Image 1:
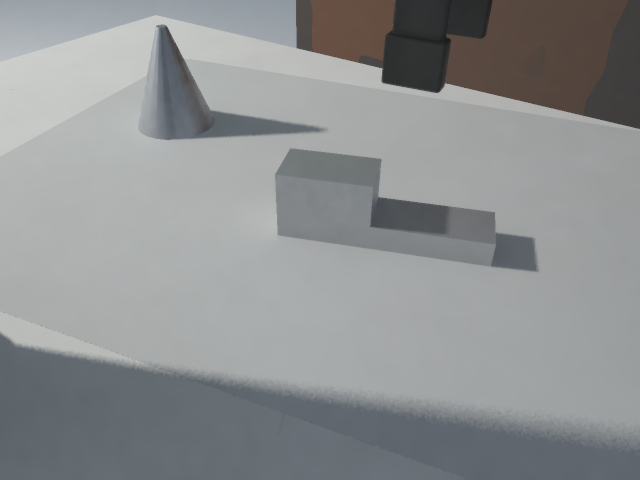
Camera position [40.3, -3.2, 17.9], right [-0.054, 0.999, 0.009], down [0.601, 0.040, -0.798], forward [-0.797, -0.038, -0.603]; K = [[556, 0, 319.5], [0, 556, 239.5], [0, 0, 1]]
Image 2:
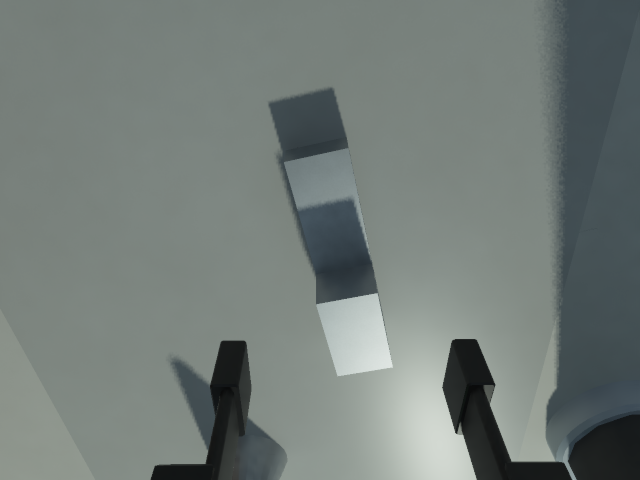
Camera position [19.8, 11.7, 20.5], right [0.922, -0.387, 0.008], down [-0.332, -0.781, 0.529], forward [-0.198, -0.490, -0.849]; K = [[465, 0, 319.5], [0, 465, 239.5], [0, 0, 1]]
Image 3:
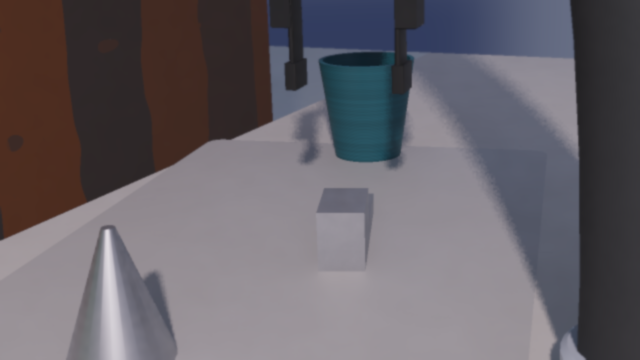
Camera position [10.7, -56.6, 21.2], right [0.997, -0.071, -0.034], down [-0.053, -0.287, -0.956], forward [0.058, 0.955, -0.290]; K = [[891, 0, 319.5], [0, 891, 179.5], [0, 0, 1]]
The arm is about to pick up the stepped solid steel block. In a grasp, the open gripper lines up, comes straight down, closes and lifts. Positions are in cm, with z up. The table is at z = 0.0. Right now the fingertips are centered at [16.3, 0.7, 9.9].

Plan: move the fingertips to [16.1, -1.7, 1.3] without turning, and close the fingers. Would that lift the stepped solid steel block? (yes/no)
yes
